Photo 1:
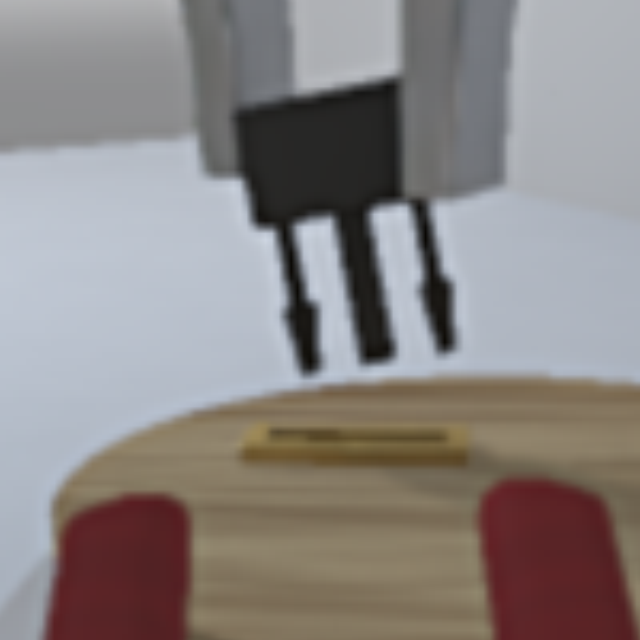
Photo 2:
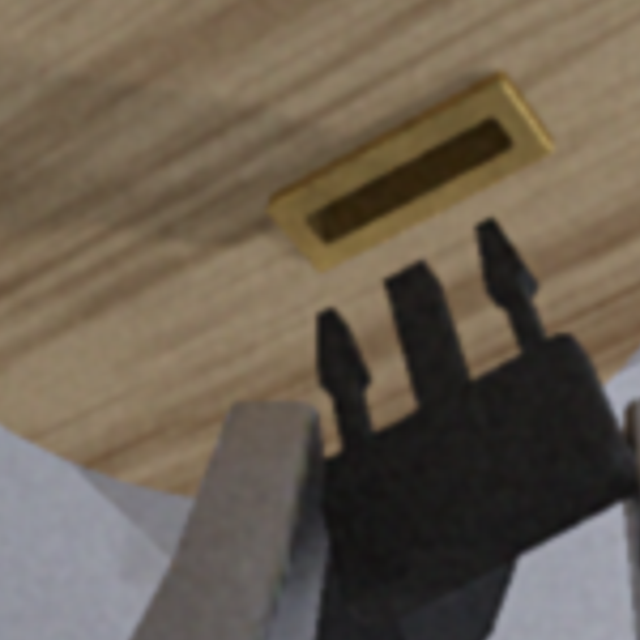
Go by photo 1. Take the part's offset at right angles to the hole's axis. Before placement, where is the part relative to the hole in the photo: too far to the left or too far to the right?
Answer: It's too far to the right.
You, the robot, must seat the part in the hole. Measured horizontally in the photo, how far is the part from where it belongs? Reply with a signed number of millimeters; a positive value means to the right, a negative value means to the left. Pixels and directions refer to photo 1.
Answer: +3.8 mm
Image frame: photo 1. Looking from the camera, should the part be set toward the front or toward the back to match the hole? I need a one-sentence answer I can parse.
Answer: It should be set toward the front.
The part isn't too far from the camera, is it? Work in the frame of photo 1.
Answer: Yes, it is.
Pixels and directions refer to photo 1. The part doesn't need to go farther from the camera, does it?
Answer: No, it doesn't.
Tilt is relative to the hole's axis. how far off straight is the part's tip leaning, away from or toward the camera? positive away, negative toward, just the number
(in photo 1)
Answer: -8°
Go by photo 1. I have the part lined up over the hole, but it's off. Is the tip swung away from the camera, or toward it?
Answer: Toward the camera.
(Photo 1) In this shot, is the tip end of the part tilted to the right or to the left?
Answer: It's tilted to the right.
